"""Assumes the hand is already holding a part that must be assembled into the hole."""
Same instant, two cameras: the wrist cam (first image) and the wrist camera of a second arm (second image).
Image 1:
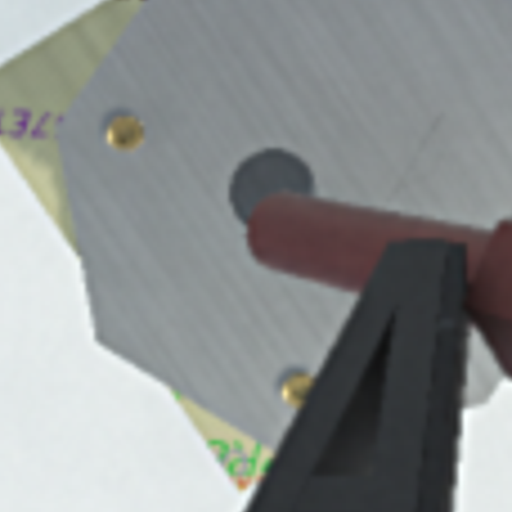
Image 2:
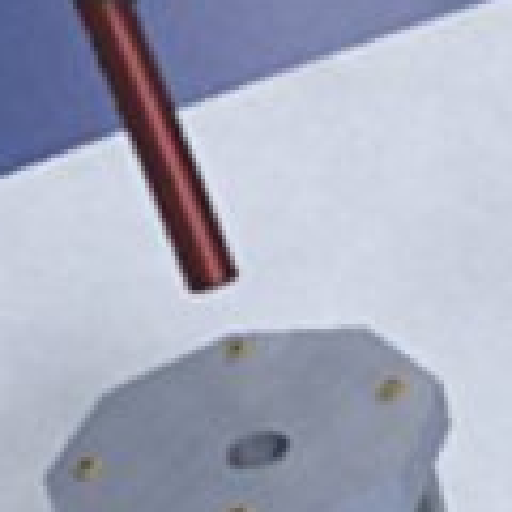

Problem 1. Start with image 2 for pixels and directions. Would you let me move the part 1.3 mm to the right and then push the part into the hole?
Not yet. That move goes the wrong way. Swing the part's tail end 2 degrees to the right and 19 degrees nearer to the camera, pivoting on its leading end. Shift the part 1.3 mm to the left. Then guide it straight in.
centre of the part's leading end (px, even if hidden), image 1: (280, 230)
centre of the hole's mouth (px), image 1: (272, 191)
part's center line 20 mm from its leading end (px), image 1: (366, 251)
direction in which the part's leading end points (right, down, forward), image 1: [-0.54, 0.04, 0.84]
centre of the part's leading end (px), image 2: (215, 287)
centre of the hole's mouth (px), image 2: (257, 450)
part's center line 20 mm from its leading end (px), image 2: (164, 154)
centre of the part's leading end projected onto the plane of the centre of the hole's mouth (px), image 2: (266, 449)
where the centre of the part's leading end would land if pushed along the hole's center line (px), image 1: (267, 202)
